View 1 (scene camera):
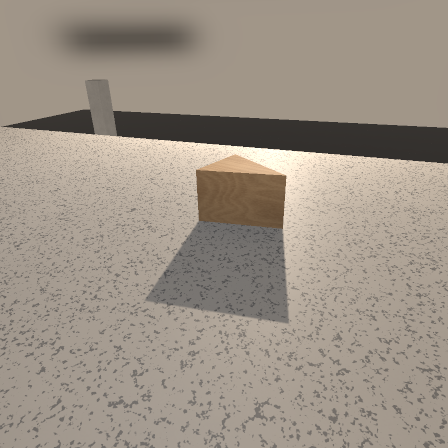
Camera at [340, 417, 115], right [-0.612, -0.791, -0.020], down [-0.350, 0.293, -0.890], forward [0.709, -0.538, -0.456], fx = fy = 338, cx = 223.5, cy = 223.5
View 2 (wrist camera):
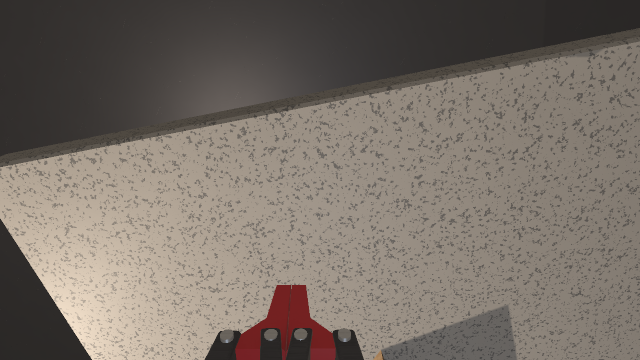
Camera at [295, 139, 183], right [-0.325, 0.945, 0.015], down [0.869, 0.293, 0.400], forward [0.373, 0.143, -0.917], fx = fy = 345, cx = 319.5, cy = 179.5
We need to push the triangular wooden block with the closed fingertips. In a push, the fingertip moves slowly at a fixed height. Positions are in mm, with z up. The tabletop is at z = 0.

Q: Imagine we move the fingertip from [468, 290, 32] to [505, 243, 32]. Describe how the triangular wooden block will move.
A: It slides, and turns counterclockwise by about 55° (seen from above).
